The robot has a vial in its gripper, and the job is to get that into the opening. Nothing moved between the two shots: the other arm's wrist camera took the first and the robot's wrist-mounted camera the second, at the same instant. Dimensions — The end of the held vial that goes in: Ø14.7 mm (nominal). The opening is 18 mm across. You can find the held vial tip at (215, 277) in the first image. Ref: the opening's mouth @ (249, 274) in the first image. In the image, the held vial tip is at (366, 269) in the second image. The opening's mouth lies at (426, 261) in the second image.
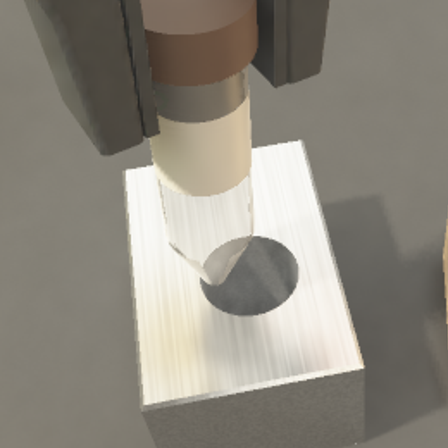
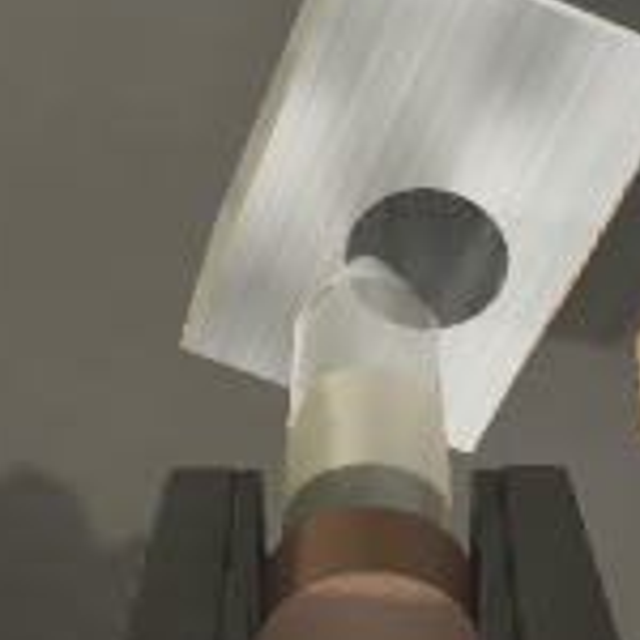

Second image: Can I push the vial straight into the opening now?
Not yet. Tilt the vial's rear end 4° to the left, pivoting on its tip. Shift the vial 6.3 mm to the right. Then guide it straight in.
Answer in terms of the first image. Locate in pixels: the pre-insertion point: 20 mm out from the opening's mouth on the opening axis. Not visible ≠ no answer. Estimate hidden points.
(237, 201)
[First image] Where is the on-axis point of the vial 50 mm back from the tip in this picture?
(190, 41)
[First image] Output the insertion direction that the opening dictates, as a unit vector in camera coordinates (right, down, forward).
[0.04, 0.63, 0.78]
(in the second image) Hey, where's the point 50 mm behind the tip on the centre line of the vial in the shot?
(368, 591)
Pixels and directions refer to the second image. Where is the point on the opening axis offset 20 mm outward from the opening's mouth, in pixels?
(417, 366)
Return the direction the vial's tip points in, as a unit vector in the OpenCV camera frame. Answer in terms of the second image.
[-0.01, -0.61, 0.79]
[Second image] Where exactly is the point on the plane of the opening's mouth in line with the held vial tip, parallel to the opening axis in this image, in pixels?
(368, 253)
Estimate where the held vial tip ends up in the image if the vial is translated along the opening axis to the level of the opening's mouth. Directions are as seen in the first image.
(217, 288)
